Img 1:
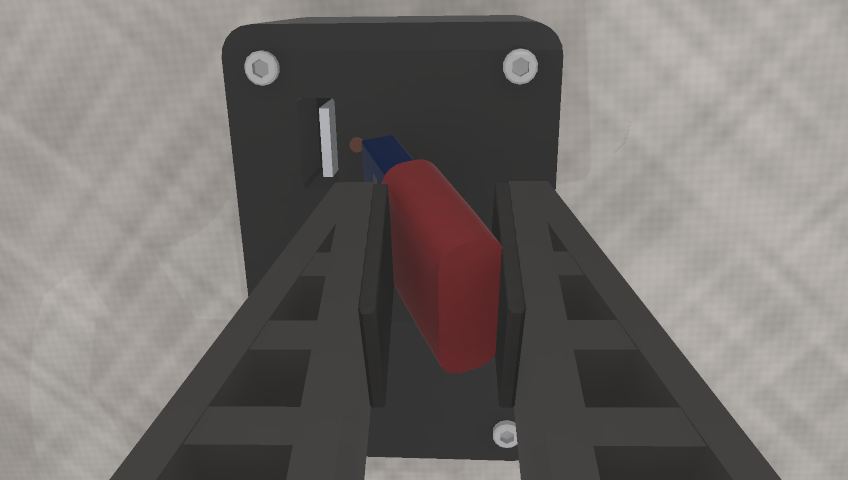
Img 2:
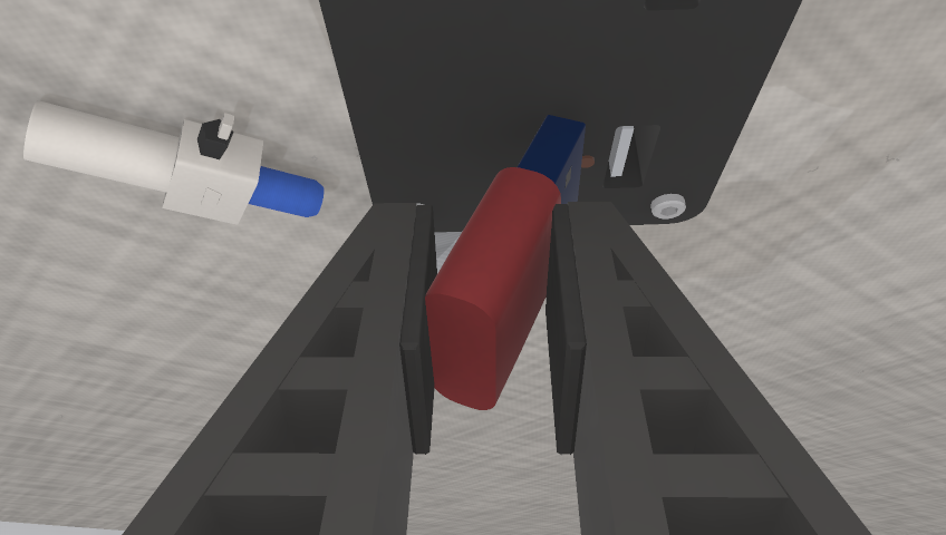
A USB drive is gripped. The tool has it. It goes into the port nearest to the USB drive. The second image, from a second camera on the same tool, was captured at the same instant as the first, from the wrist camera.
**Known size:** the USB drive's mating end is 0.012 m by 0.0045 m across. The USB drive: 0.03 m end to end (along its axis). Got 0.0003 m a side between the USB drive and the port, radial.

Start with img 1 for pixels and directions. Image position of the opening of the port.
[318, 144]
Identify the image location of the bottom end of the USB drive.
[379, 177]
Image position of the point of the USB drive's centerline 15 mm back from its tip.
[419, 234]
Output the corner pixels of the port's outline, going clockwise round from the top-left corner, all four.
[296, 97], [334, 97], [339, 189], [303, 188]
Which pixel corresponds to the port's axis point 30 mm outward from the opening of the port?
[252, 210]
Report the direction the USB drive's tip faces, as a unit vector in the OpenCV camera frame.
[-0.36, -0.52, 0.78]
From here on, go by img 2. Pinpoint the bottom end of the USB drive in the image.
[563, 159]
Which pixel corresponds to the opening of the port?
[630, 158]
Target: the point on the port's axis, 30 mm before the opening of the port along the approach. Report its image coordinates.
[667, 395]
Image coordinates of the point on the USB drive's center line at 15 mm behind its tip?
[517, 247]
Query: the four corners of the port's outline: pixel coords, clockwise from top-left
[616, 126], [661, 124], [642, 187], [602, 188]
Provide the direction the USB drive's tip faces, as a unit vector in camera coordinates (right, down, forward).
[0.39, -0.69, 0.61]
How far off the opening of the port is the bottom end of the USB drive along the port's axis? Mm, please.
2.7 mm
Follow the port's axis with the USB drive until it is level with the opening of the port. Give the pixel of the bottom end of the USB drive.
[561, 141]
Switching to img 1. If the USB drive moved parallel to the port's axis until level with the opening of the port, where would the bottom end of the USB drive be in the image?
[382, 172]
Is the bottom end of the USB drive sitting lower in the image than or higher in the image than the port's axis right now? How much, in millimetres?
3.8 mm lower
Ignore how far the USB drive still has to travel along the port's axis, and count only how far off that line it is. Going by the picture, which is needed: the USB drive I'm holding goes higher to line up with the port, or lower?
higher
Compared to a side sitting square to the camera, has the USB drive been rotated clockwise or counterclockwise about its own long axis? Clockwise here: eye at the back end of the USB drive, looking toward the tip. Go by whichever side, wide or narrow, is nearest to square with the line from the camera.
clockwise
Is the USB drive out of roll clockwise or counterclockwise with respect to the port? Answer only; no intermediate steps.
counterclockwise
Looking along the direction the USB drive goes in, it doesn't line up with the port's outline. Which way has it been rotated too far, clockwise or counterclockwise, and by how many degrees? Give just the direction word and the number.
counterclockwise 3
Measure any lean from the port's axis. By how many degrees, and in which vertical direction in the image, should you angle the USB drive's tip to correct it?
13° down
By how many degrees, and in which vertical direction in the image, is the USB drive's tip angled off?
13° up
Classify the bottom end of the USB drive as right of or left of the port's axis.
right
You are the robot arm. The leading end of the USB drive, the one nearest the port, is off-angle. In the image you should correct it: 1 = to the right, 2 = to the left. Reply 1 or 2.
1
